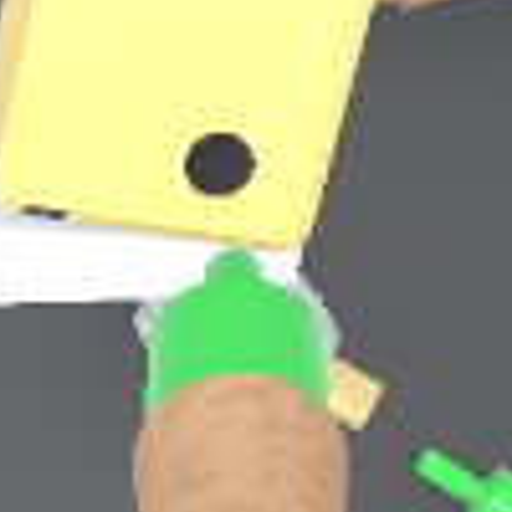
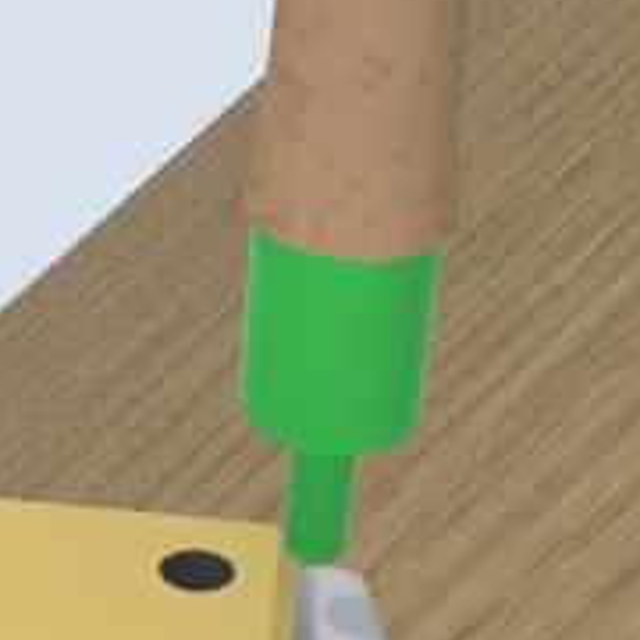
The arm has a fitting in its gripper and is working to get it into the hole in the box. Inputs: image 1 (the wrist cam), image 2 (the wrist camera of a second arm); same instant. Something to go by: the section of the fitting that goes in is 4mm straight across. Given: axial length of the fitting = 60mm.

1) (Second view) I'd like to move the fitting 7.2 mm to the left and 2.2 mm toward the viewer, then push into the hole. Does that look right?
Not yet. Swing the fitting's back end 2° to the left and 8° away from the viewer, pivoting on its tip. Then make that move, and slide it straight in.
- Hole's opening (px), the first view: (219, 164)
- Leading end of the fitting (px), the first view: (233, 274)
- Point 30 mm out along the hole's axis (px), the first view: (300, 389)
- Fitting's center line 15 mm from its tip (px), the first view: (237, 388)
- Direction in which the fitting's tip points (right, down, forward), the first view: [-0.01, -0.35, 0.94]
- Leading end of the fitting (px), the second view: (314, 544)
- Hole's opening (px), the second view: (197, 570)
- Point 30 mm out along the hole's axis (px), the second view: (211, 108)
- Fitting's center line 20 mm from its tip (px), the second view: (343, 266)
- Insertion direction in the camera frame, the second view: [-0.01, 0.96, 0.26]
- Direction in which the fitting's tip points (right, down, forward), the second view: [-0.04, 0.92, 0.39]
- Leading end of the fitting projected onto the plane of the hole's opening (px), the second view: (313, 559)
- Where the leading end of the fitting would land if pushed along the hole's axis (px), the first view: (231, 267)
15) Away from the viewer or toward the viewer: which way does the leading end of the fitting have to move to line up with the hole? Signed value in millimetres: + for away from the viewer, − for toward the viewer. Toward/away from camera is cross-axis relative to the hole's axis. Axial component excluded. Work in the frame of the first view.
-7.4
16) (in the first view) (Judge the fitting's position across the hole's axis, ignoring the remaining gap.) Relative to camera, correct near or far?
Near
